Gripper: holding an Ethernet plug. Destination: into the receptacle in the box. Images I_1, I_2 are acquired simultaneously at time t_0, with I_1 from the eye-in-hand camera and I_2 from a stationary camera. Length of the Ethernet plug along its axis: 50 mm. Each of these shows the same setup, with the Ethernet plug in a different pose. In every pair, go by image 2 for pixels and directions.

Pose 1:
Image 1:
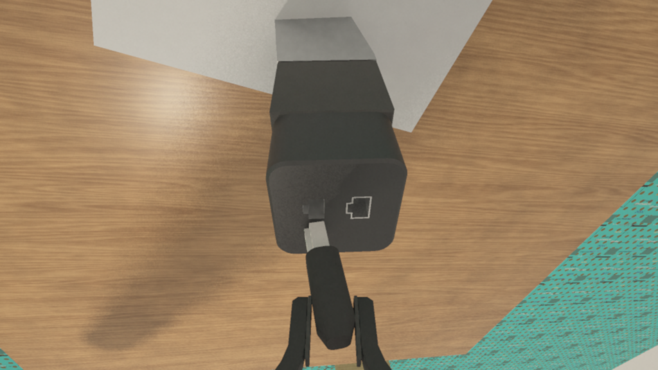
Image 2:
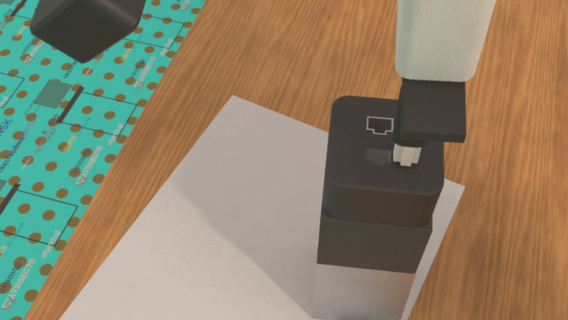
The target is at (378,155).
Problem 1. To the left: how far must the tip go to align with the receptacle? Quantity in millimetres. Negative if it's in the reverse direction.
12.9

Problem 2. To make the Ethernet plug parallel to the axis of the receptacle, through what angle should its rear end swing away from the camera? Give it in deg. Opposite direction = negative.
-8

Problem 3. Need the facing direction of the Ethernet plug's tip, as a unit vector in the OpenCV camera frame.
[0.00, 0.64, 0.77]

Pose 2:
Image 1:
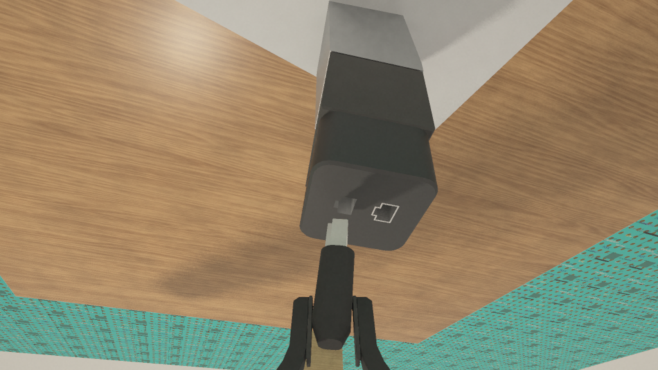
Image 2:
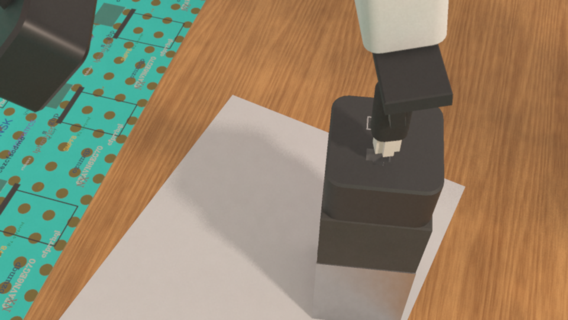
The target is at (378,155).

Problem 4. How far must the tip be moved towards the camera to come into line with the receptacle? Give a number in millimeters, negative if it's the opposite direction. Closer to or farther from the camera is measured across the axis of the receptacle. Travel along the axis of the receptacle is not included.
-1.3

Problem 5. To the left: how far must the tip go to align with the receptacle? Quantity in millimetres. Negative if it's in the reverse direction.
2.7

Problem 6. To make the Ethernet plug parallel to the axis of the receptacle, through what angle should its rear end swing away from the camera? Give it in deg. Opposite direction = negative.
1

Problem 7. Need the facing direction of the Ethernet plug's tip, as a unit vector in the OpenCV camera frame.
[0.04, 0.52, 0.86]

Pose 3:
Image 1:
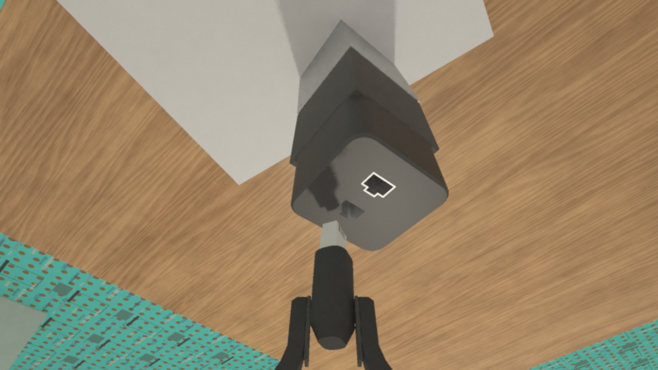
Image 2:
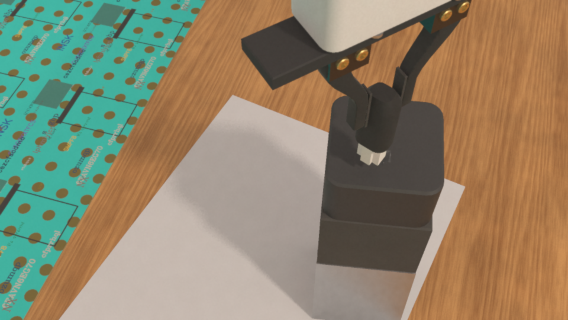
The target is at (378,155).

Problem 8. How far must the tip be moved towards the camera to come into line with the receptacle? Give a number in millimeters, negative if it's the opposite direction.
-7.2

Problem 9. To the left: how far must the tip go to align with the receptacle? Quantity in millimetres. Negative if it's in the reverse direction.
-3.5

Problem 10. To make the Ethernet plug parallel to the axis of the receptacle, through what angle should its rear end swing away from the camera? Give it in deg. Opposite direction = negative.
2

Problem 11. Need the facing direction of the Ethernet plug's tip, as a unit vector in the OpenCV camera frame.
[0.02, 0.50, 0.87]

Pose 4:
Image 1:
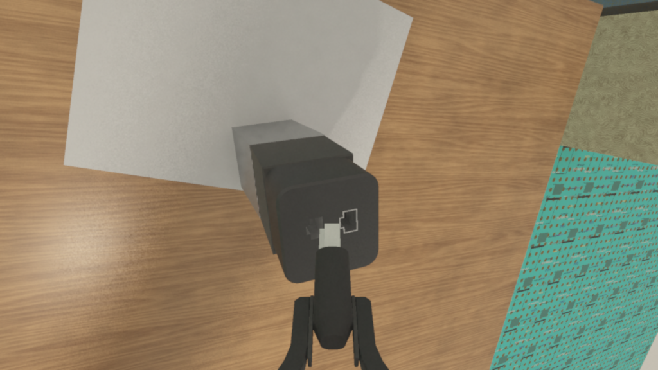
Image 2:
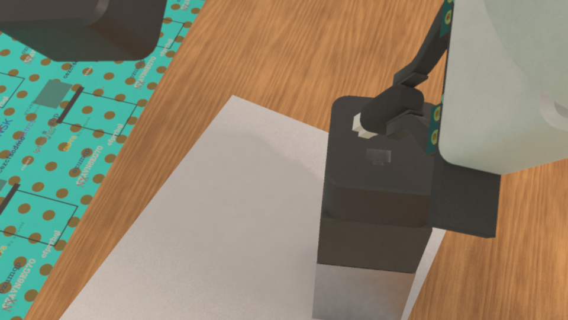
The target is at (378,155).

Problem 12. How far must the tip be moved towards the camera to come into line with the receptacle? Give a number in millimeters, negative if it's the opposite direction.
0.2

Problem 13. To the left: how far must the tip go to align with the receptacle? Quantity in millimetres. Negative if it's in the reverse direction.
-8.9

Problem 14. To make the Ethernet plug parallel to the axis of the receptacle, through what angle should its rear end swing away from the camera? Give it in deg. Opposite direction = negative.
18

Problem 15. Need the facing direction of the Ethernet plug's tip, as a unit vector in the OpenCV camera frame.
[-0.26, 0.17, 0.95]
